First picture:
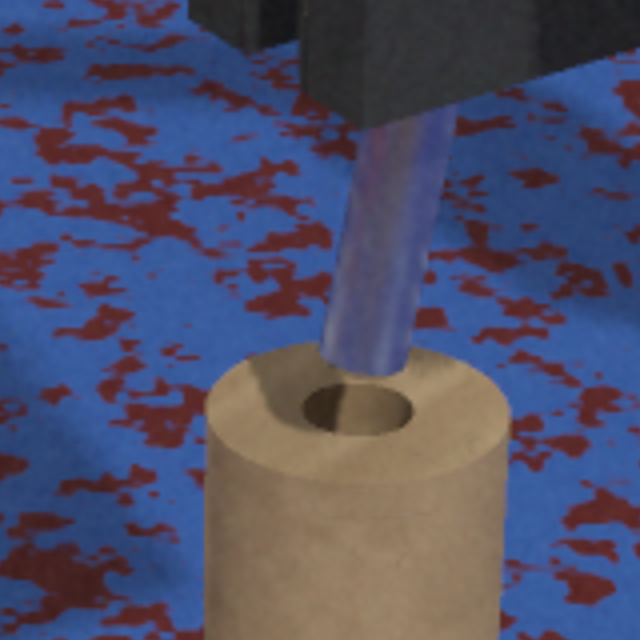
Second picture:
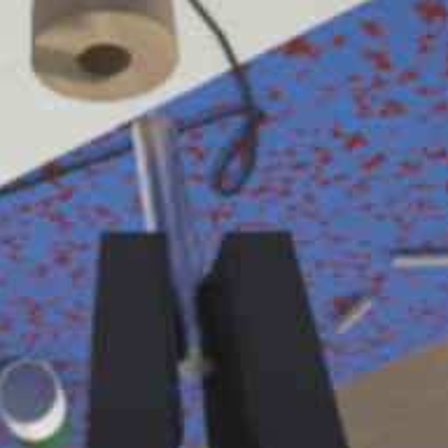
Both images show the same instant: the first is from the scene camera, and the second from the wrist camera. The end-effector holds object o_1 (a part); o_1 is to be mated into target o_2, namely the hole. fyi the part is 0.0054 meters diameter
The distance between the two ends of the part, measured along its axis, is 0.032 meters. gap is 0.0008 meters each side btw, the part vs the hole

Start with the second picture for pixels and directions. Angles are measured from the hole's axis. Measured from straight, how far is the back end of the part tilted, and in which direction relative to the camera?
9°, toward the camera

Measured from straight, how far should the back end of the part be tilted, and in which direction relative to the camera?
9°, away from the camera

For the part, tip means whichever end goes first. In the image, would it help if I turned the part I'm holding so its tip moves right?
Yes

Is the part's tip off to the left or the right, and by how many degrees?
The left, 3°
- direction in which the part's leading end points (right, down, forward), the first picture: [-0.19, 0.88, 0.43]
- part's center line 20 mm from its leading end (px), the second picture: (176, 261)
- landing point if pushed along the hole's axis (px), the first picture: (357, 466)

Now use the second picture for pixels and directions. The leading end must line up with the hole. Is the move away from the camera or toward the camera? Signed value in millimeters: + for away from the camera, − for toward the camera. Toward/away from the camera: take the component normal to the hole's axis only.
-4.8
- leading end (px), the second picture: (153, 123)
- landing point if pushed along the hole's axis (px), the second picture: (149, 79)
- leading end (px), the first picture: (360, 366)
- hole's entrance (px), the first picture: (358, 409)
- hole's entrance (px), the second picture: (104, 60)
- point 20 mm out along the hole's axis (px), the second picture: (111, 201)

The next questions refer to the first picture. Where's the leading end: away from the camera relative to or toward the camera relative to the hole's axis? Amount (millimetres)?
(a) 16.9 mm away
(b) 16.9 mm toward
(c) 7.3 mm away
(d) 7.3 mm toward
d

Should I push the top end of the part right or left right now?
Left

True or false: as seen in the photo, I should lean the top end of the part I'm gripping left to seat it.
True
